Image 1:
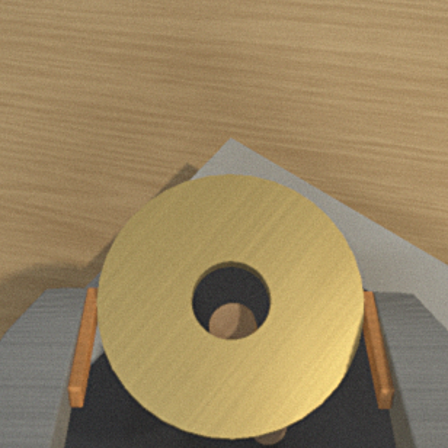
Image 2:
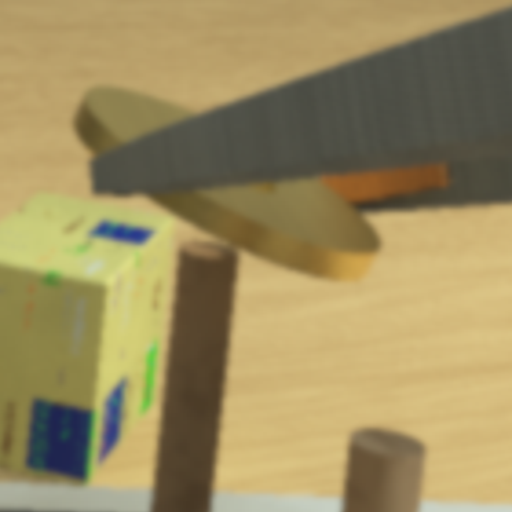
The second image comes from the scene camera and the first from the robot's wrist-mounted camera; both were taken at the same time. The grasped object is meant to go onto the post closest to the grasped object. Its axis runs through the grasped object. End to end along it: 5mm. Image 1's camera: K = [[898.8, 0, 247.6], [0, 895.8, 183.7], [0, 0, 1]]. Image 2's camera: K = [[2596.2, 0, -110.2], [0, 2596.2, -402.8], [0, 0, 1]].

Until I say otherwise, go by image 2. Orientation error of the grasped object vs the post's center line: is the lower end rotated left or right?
left

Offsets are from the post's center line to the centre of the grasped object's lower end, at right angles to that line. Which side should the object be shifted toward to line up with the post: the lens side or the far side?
the lens side

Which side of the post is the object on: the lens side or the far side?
the far side

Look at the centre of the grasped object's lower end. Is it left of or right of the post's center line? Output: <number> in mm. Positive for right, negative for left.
0.5
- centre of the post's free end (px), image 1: (232, 324)
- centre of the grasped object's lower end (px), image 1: (230, 304)
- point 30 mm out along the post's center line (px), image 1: (204, 247)
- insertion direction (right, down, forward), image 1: [0.14, 0.56, 0.81]
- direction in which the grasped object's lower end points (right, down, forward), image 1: [-0.04, 0.31, 0.95]
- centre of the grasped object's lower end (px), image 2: (218, 194)
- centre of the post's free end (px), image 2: (209, 249)
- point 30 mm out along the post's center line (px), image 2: (230, 53)
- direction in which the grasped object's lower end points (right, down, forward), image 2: [-0.42, 0.90, 0.08]
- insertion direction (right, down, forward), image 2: [-0.10, 0.99, 0.03]
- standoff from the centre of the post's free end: 8.2 mm
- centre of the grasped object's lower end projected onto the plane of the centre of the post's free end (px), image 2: (212, 248)
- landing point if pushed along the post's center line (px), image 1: (237, 323)

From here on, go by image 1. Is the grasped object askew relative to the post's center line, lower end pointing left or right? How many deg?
left, 5°

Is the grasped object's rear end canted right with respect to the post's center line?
yes
